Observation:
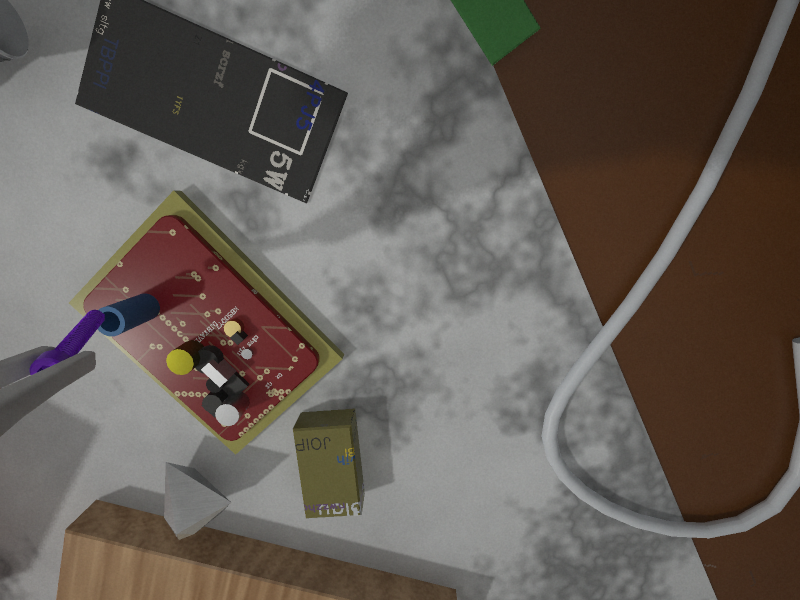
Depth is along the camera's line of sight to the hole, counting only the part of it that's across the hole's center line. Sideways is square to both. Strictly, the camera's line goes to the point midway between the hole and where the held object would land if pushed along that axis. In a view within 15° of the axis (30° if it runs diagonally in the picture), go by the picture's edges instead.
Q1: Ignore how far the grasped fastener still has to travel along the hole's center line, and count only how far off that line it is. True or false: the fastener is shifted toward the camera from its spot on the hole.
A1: True
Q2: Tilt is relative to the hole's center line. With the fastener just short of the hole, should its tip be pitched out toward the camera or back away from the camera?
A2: Out toward the camera
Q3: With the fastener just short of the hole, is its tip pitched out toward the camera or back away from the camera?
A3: Back away from the camera
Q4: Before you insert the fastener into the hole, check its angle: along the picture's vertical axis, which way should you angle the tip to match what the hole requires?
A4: Down
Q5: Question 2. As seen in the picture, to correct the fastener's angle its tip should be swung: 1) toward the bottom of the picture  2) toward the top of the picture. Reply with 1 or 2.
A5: 1
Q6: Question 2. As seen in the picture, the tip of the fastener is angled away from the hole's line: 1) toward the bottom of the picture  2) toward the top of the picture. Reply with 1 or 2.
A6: 2
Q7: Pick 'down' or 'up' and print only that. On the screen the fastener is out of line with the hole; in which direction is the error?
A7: up
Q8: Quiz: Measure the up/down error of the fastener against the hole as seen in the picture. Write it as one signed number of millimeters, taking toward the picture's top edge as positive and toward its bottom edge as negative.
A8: +2.4 mm
